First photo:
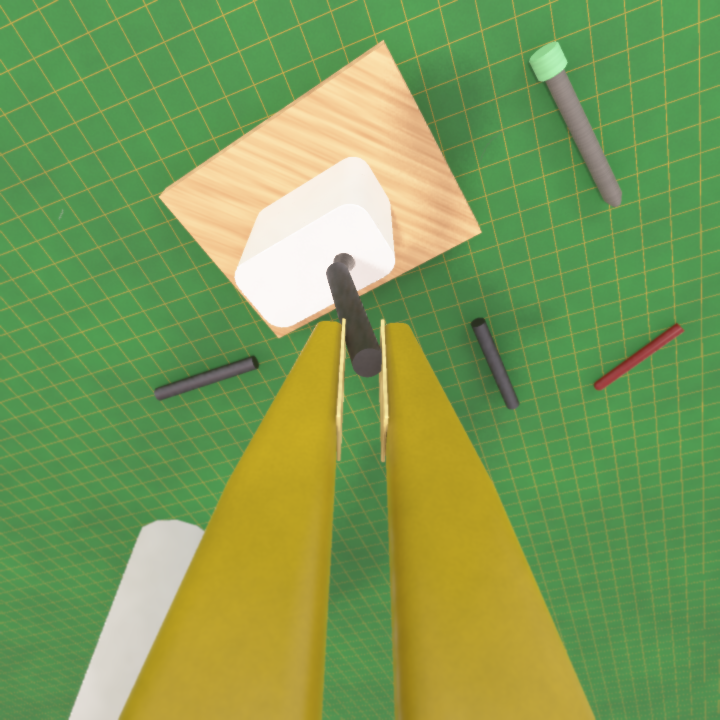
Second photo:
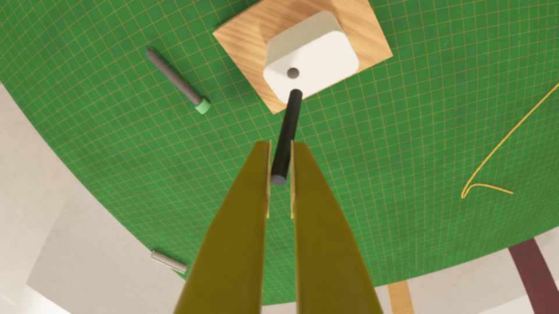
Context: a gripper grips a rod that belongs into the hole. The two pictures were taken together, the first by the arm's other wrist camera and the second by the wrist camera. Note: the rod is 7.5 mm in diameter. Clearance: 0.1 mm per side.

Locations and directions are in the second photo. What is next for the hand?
Tilt the rod's tail end 10° to the right and 8° toward the viewer, pivoting on its tip. Move the rod 1 mm to the left and 5 mm toward the viewer. Then push it straight in.
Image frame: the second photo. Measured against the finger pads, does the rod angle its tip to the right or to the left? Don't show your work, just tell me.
Right
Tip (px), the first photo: [337, 273]
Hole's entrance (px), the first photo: [343, 263]
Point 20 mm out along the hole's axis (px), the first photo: [341, 292]
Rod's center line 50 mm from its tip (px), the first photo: [361, 341]
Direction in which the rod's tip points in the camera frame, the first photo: [-0.15, -0.46, 0.88]
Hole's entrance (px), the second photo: [293, 73]
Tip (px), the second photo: [296, 93]
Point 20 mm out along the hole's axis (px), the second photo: [294, 88]
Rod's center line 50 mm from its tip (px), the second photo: [281, 161]
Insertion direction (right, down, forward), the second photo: [0.01, -0.65, 0.76]
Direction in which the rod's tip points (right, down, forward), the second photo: [0.17, -0.75, 0.64]
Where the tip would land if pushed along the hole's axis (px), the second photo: [295, 80]
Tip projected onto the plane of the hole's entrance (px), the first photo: [339, 250]
